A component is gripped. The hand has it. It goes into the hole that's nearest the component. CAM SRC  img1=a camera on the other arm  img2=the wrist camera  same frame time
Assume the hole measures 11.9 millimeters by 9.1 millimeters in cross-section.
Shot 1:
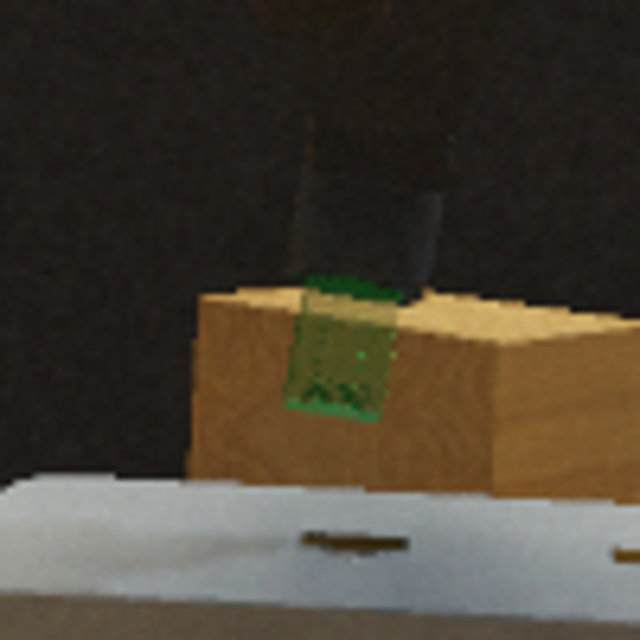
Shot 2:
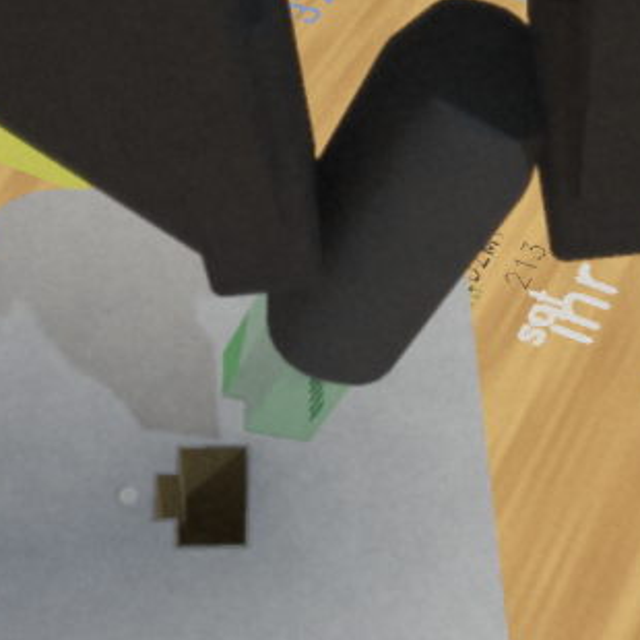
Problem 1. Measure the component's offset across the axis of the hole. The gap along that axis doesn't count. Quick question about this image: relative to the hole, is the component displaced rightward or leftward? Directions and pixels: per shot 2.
It's displaced rightward.
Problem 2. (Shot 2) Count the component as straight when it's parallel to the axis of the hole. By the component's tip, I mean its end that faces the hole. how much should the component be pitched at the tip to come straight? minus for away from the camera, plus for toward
+8°
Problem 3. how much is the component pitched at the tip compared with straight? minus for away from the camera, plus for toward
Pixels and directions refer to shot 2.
-8°
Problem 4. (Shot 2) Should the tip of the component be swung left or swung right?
It should be swung right.
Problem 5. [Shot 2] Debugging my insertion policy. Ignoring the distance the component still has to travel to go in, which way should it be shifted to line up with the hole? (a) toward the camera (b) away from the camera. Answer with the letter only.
a
